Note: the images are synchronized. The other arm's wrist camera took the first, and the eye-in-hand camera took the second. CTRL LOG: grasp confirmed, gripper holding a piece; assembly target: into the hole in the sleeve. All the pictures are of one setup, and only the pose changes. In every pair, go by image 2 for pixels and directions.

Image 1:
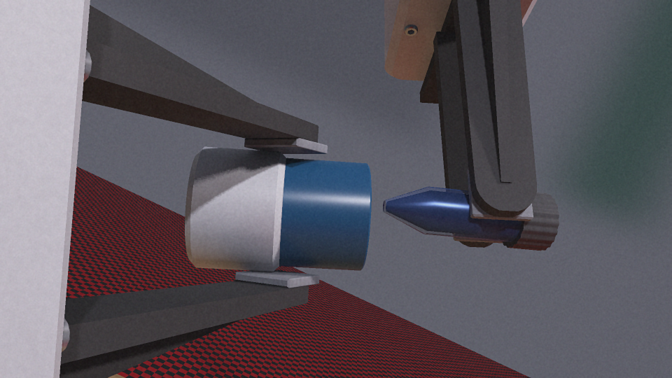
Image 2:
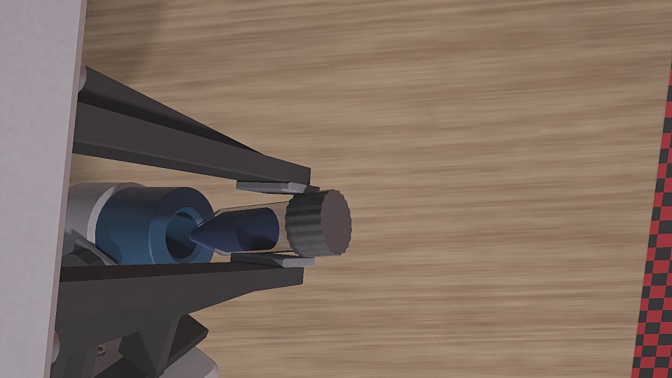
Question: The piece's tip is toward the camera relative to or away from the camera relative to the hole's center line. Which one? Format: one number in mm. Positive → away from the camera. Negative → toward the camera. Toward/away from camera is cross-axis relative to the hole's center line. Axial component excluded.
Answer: -3.6
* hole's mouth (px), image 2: (186, 235)
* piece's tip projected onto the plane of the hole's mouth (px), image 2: (177, 234)

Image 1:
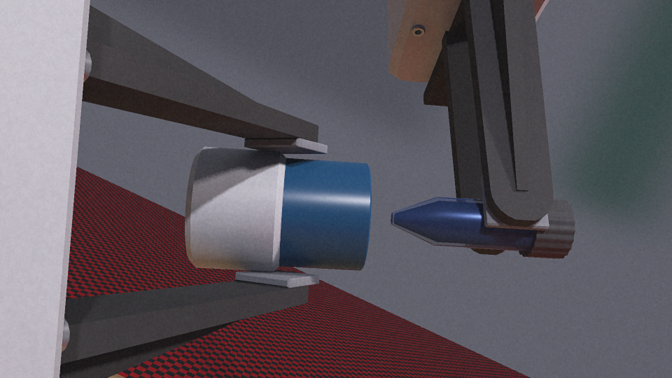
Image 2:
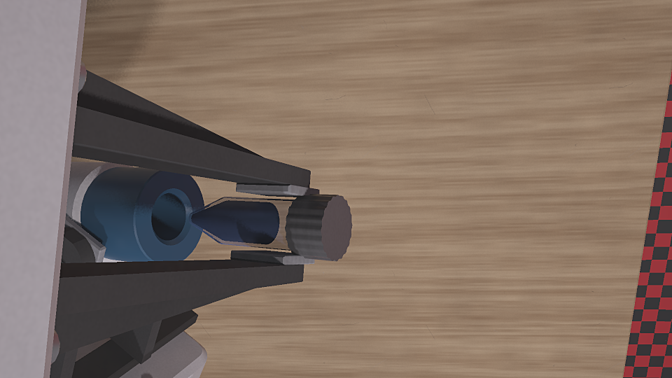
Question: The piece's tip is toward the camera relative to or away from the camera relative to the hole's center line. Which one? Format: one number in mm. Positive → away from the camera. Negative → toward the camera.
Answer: 0.0
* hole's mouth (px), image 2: (172, 216)
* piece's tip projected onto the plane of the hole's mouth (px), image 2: (172, 216)

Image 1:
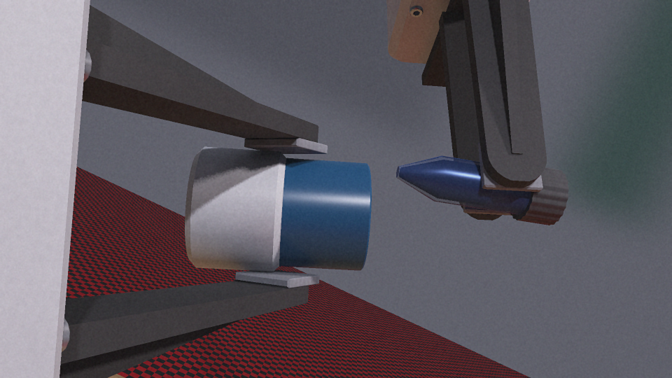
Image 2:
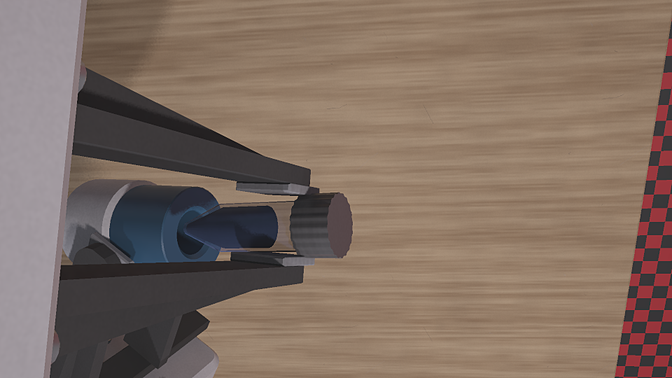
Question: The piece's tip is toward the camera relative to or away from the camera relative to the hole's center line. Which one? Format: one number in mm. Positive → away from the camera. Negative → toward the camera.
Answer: -14.9
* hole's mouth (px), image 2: (195, 232)
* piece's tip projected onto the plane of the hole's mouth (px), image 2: (161, 226)
